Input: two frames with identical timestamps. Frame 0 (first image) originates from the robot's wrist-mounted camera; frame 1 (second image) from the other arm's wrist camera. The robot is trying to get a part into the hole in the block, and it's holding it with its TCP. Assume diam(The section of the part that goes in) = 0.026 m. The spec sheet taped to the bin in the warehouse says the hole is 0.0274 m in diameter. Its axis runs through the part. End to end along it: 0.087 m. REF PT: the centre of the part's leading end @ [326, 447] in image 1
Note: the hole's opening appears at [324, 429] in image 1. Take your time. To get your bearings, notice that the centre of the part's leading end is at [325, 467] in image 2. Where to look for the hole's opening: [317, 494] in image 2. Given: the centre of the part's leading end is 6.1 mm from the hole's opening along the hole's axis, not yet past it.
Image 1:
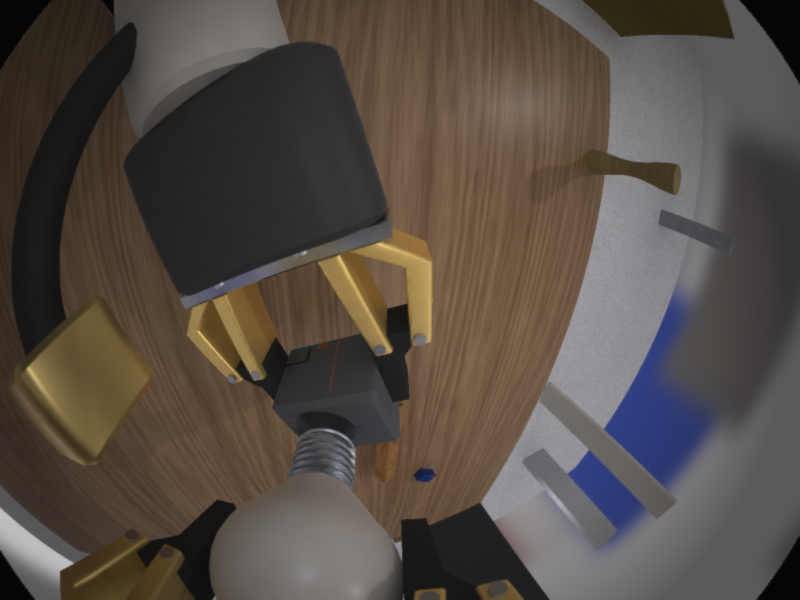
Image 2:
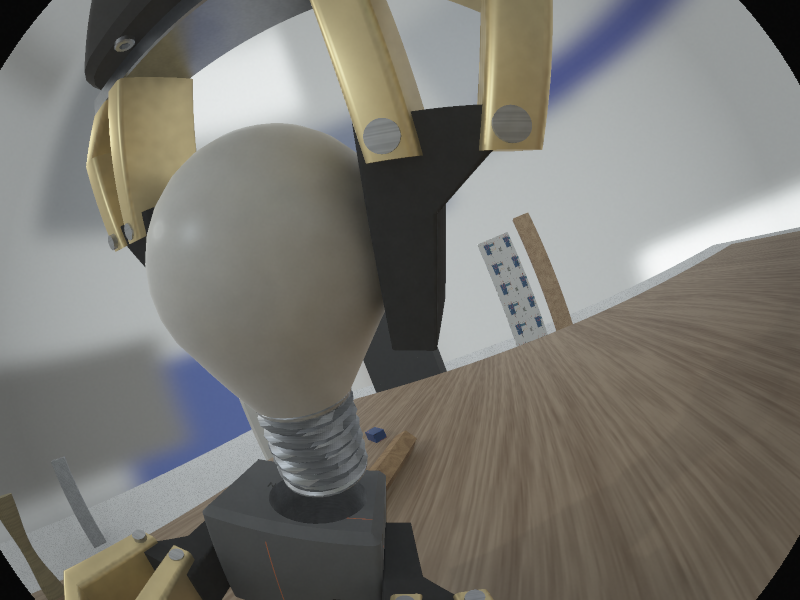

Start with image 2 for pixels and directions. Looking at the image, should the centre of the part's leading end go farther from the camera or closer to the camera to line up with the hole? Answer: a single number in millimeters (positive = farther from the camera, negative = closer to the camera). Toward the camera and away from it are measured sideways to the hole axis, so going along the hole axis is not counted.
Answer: -5.2
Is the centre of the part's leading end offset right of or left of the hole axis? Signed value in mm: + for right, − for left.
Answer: 2.8
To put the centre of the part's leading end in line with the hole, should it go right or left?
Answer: Left
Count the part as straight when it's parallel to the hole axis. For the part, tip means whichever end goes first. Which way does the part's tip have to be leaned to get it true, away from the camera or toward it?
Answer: Toward
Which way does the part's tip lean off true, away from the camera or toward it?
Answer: Away
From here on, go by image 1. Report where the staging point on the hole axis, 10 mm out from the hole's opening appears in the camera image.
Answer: [322, 449]
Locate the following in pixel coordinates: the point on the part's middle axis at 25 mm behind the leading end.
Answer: [318, 492]
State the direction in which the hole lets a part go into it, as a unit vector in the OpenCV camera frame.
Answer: [-0.03, -0.57, 0.82]
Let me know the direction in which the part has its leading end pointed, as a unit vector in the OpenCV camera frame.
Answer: [-0.07, -0.29, 0.95]
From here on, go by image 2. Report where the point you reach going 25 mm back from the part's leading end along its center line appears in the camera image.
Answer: [301, 393]
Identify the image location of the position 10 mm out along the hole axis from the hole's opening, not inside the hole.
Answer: [314, 464]
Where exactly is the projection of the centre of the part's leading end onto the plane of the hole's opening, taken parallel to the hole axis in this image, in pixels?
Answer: [326, 485]
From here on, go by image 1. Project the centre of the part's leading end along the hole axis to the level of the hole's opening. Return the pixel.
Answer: [328, 436]
